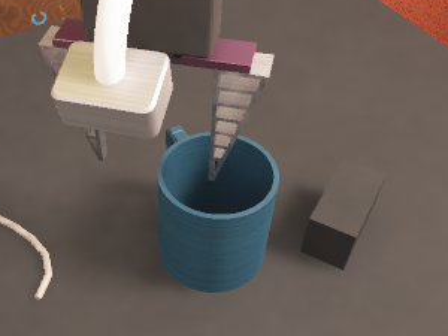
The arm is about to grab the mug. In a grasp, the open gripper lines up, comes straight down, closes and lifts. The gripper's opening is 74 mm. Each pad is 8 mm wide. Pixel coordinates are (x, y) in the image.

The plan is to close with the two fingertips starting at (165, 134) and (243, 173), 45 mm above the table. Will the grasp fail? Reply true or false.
true
